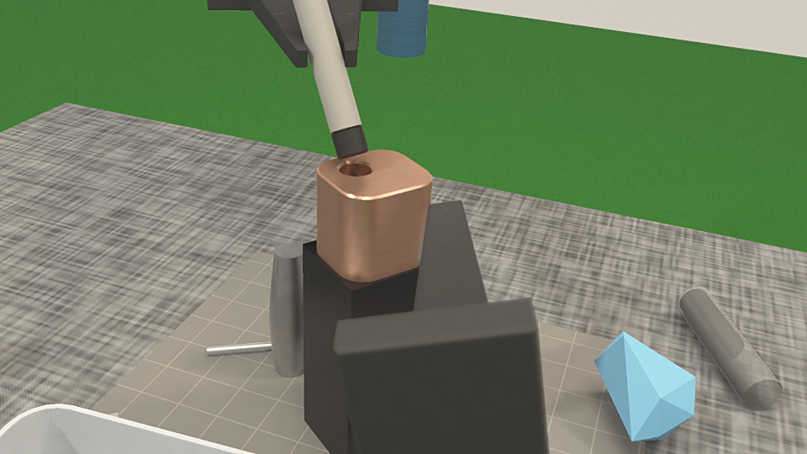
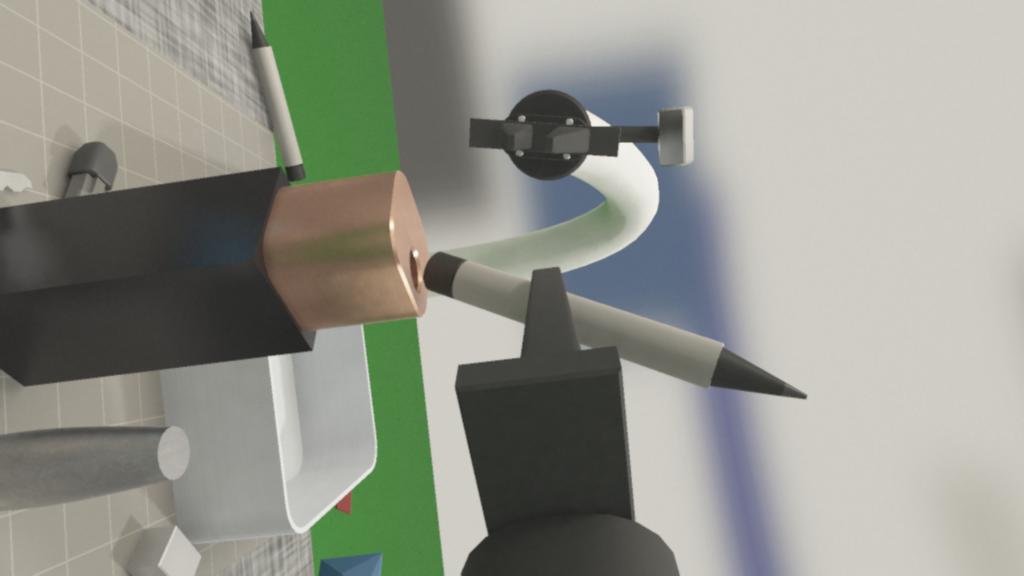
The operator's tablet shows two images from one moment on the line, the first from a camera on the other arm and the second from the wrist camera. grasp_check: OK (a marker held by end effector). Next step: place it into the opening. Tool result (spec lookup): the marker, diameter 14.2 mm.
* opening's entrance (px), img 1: (355, 168)
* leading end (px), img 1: (353, 156)
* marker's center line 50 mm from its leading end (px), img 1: (322, 44)
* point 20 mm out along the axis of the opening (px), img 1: (356, 126)
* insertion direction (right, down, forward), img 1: [-0.06, 0.87, 0.49]
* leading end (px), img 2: (433, 270)
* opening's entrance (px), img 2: (415, 269)
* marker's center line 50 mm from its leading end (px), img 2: (564, 314)
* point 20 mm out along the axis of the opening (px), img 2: (472, 262)
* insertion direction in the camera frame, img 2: [-0.99, 0.13, 0.08]
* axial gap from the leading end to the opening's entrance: 6 mm
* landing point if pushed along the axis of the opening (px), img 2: (416, 272)
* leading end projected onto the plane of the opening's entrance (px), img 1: (353, 168)
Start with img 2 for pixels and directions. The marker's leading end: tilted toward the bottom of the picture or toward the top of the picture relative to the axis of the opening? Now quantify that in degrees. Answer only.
up, 23°
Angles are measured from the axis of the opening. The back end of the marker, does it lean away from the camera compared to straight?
No
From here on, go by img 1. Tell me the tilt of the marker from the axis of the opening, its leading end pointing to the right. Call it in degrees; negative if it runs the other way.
+17
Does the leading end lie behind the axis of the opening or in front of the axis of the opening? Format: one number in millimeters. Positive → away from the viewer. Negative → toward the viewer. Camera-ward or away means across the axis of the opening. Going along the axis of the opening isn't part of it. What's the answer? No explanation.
0
